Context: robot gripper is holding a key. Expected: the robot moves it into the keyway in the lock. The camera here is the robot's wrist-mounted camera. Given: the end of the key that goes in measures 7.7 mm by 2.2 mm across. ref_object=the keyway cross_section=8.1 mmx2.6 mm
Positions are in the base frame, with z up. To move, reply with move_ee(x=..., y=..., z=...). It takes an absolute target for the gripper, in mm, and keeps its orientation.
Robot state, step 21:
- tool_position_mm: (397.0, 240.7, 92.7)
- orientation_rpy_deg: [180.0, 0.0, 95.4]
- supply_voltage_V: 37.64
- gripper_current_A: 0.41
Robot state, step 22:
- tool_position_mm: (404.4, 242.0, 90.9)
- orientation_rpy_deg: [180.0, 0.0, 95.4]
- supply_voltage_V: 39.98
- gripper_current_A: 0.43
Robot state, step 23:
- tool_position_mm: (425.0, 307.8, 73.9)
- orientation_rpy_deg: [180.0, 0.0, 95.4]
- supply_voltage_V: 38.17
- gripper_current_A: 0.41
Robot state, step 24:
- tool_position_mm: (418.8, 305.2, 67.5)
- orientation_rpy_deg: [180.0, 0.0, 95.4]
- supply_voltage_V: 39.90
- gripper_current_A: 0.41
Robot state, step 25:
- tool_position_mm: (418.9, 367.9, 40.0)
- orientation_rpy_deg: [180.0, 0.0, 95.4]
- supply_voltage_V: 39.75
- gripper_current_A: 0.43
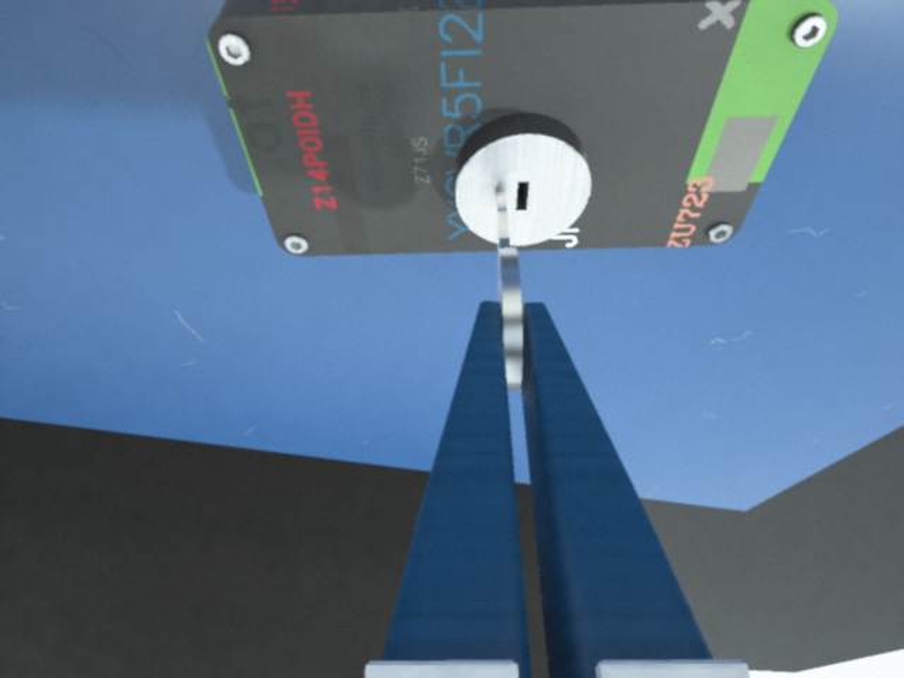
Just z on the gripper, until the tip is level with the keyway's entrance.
move_ee(x=418.9, y=367.9, z=39.3)
